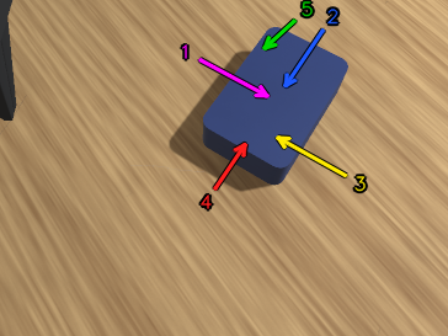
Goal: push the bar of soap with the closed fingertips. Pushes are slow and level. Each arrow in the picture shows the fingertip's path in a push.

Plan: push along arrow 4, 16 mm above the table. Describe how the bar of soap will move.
It slides along with almost no turn.
